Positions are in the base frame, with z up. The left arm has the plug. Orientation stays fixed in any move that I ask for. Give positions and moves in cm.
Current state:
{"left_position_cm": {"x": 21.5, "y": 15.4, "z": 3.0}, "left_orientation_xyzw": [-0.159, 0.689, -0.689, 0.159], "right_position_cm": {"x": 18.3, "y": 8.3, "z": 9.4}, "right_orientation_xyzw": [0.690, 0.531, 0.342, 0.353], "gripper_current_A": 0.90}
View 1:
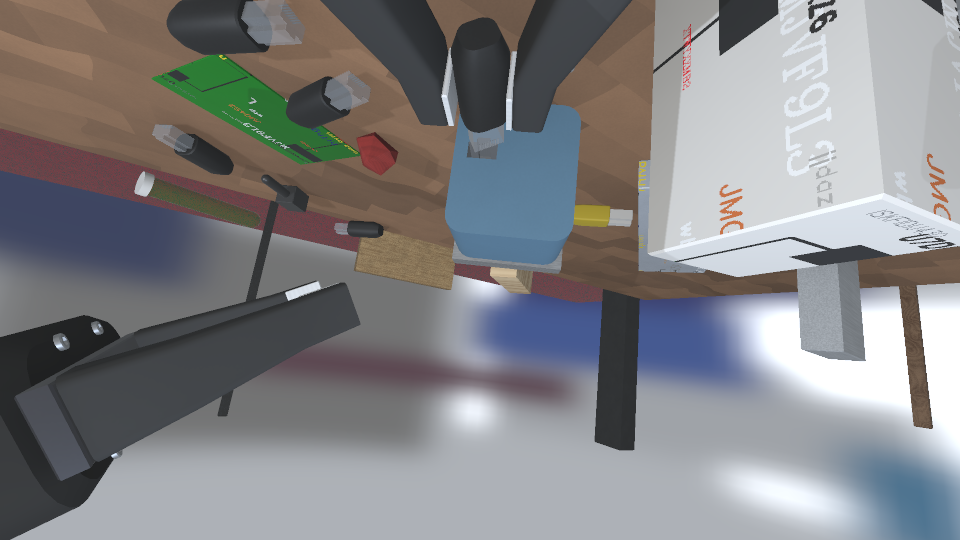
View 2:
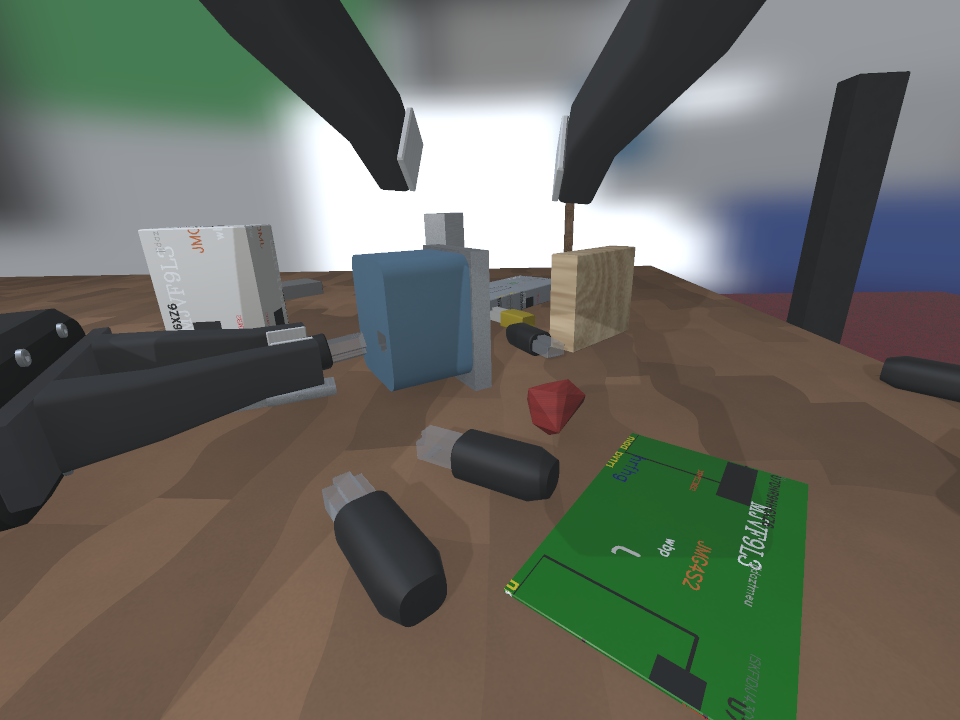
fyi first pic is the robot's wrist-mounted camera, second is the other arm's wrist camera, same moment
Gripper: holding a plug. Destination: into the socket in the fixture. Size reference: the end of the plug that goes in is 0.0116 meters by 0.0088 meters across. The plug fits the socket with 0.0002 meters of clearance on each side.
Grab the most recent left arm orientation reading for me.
[-0.159, 0.689, -0.689, 0.159]
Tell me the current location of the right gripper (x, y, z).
{"x": 18.3, "y": 8.3, "z": 9.4}
